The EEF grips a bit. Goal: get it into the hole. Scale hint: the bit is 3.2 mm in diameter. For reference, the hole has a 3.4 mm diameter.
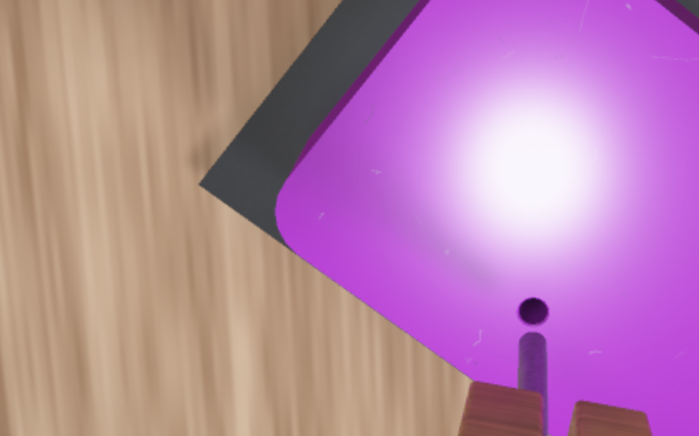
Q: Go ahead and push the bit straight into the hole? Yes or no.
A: Yes. It's lined up and straight, so slide it straight in.

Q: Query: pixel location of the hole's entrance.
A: (533, 312)

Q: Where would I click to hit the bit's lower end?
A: (532, 343)

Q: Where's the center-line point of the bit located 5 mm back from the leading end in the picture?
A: (532, 366)

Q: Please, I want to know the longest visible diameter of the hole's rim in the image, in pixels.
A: 29 px

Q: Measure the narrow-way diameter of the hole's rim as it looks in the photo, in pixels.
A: 26 px

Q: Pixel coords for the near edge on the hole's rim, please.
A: (533, 299)

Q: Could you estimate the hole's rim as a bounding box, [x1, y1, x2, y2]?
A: [518, 299, 547, 325]

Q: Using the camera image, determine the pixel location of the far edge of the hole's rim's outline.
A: (533, 325)

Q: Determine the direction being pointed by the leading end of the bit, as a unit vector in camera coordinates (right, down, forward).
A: [0.00, -0.22, 0.98]

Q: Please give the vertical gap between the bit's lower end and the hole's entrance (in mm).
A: 7.0 mm

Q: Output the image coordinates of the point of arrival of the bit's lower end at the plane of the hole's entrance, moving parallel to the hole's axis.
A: (532, 312)

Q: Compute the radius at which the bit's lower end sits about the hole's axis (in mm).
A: 0.1 mm
